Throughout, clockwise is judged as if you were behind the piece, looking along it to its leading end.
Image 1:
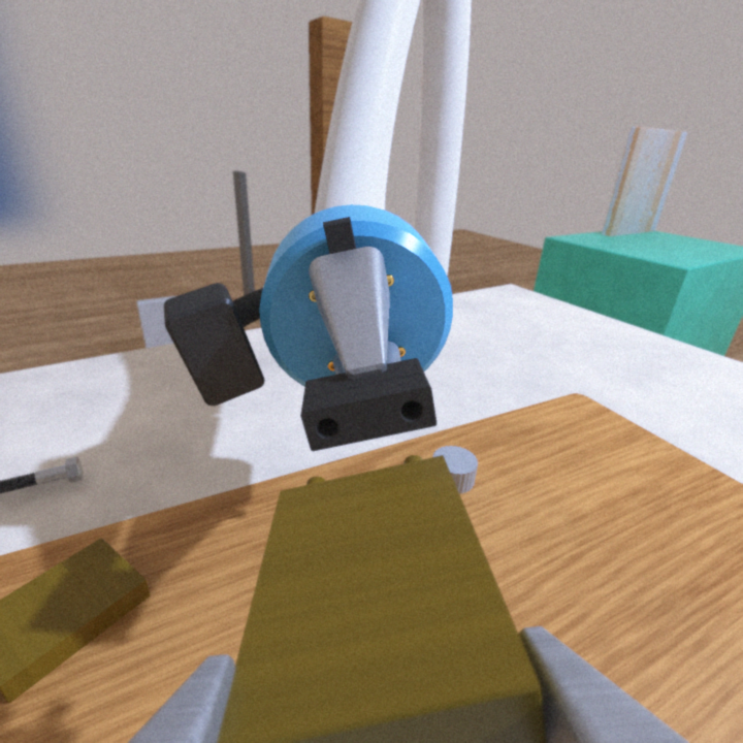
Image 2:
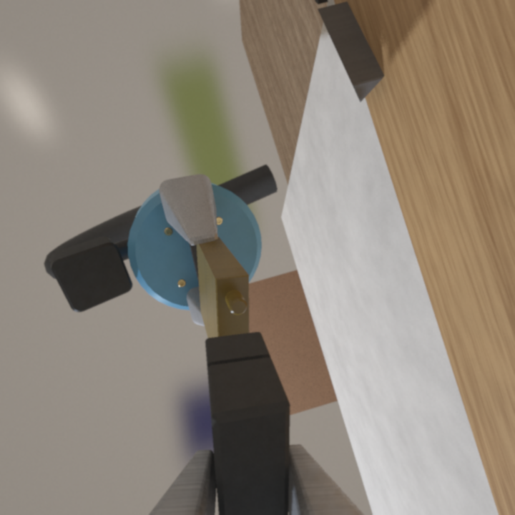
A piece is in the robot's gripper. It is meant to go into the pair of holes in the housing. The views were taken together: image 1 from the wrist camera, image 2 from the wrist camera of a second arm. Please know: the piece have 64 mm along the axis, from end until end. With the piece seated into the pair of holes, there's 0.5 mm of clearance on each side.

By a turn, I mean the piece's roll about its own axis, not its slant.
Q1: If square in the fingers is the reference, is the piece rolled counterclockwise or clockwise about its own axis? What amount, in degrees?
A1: 8.9° counterclockwise
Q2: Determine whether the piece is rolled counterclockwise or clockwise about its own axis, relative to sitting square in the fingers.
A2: Counterclockwise
